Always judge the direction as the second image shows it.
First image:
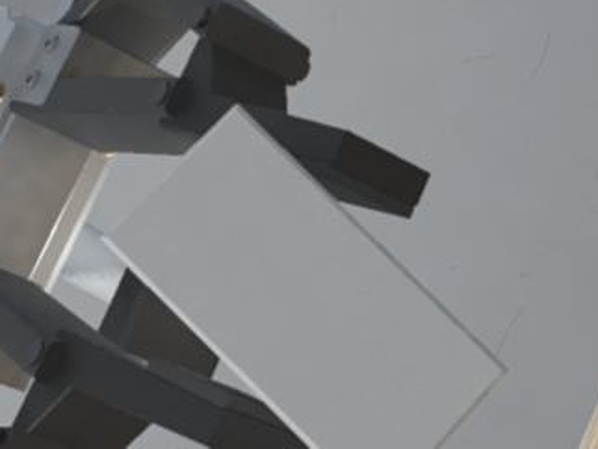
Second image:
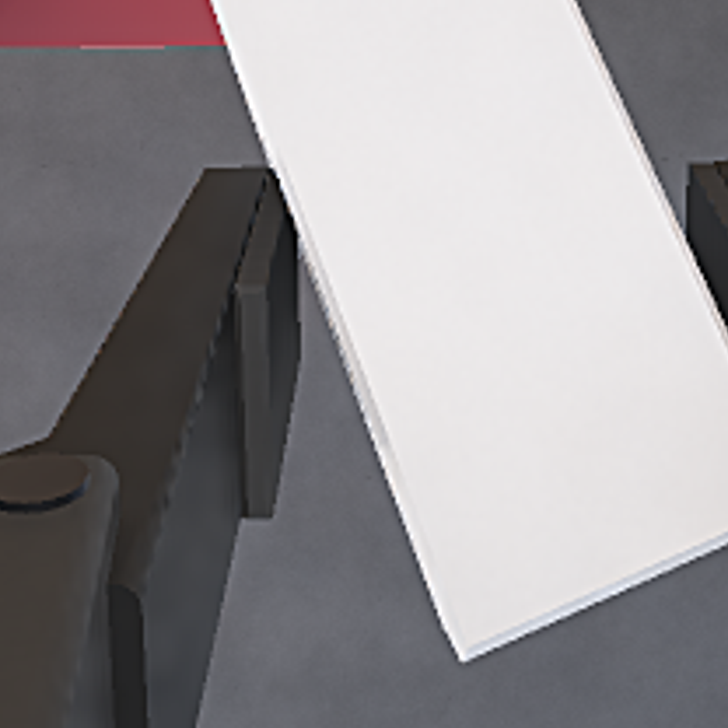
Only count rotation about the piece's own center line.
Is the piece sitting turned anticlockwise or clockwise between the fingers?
Anticlockwise

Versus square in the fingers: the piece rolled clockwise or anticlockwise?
Anticlockwise

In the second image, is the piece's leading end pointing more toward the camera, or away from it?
Away
